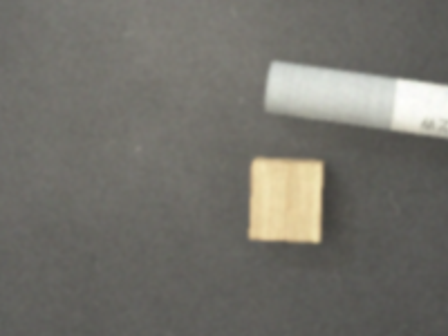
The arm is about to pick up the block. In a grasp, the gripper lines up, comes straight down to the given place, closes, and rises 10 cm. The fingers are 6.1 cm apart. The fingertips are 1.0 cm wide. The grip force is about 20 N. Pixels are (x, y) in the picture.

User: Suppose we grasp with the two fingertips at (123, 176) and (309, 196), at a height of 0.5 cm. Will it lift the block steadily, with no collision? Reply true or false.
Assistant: false
